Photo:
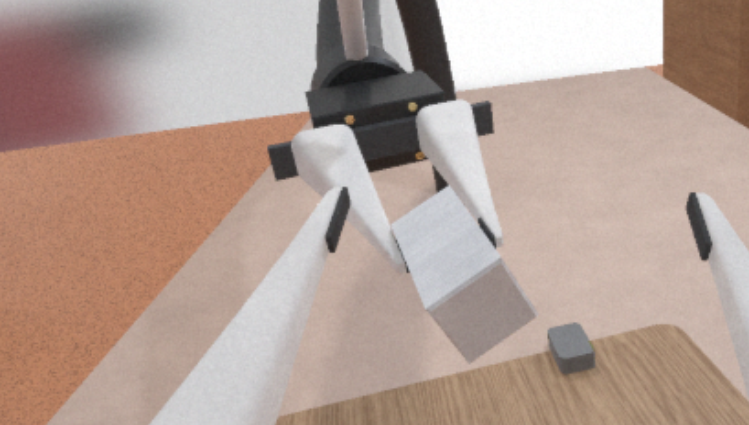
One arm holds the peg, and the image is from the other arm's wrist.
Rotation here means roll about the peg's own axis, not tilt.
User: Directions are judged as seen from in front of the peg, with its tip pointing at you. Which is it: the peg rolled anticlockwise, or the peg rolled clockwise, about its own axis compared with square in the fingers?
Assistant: anticlockwise
